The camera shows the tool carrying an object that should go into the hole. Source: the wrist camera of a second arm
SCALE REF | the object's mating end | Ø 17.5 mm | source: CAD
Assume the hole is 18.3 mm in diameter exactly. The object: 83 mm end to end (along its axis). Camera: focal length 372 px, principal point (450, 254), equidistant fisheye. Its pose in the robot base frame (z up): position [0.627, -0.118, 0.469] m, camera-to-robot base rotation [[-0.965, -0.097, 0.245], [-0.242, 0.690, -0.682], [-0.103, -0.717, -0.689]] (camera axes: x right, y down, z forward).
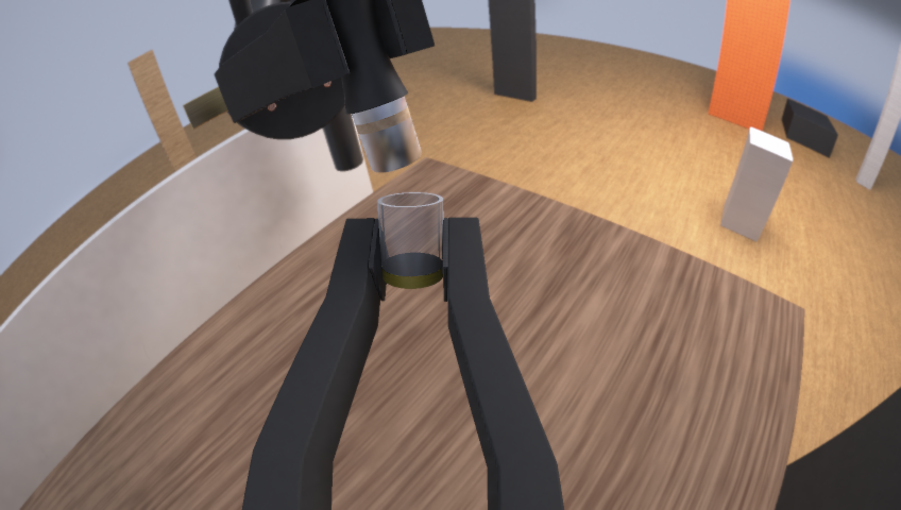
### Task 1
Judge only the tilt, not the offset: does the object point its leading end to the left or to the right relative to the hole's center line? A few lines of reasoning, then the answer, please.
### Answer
Leading end at (396, 161)
50 mm back along its center line: (348, 16)
If it were straight, that would be at (395, 12)
The difference has a component of 44.5 px to the left
At about 3.23 px/mm, that's 44.5 / 3.23 = 13.8 mm
Its tail end leans asin(13.8 / 50) = 16° that way, so its leading end points to the right
=> right
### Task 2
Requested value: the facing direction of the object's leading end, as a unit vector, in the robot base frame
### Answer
[-0.18, 0.12, -0.98]
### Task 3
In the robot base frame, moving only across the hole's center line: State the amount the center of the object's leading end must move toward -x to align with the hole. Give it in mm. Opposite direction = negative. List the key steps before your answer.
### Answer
Move to the right ≈ 3.9 mm, along [-0.92, -0.35, -0.15]
Move away from the viewer ≈ -8.4 mm, along [0.38, -0.85, -0.36]
x: 3.9 × -0.92 + -8.4 × 0.38 = -6.8 mm
=> +6.8
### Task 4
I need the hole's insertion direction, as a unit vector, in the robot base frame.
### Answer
[0.00, 0.39, -0.92]
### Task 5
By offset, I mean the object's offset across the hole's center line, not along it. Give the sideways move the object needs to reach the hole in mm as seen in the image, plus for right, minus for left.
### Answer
+3.9 mm
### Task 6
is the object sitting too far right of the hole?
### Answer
no
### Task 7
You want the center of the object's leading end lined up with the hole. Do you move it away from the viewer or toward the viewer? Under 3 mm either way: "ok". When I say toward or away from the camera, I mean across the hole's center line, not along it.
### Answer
toward
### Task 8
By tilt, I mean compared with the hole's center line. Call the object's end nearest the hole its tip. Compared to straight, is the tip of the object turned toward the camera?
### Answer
No
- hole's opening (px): (410, 199)
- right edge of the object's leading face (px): (420, 154)
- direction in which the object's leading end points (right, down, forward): [0.25, 0.80, 0.55]
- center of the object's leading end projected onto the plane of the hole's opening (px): (398, 194)
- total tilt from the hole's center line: 19°
